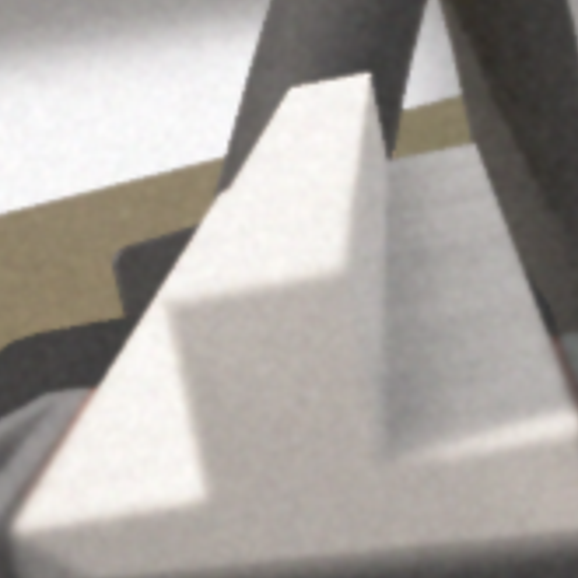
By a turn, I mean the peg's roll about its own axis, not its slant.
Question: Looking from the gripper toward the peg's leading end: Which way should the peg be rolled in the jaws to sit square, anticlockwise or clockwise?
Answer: Clockwise
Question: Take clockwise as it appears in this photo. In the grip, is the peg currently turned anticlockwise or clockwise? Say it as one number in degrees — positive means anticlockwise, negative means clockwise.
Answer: 4
